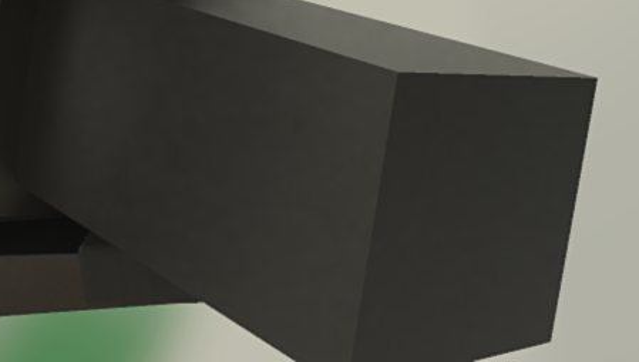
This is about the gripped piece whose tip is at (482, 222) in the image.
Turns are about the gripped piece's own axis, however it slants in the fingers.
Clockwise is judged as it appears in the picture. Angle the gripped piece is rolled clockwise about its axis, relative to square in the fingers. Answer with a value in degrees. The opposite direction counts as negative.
14
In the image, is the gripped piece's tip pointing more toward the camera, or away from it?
toward
